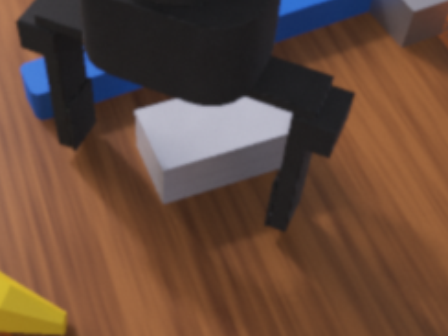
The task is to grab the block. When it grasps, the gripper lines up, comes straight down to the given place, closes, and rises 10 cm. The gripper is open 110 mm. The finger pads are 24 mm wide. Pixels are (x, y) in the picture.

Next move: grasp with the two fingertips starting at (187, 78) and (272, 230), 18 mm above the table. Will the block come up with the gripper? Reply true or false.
true
